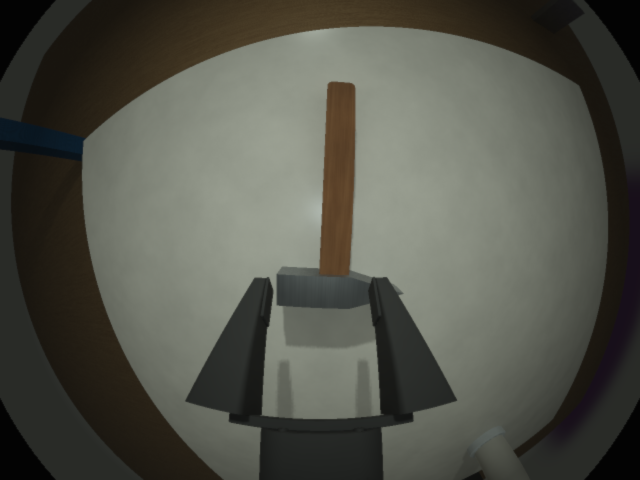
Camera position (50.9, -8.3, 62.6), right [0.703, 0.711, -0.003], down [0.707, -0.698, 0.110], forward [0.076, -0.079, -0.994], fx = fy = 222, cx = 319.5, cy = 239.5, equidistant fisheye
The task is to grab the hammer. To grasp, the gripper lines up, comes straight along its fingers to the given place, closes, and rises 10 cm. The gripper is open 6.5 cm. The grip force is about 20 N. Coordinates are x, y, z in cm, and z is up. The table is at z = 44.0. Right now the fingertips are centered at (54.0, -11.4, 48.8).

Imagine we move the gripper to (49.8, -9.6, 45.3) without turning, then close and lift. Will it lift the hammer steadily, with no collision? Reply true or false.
false

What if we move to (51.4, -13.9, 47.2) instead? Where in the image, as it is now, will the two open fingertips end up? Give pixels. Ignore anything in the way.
(230, 274) and (315, 275)

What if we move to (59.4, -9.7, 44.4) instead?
(340, 297) and (410, 294)
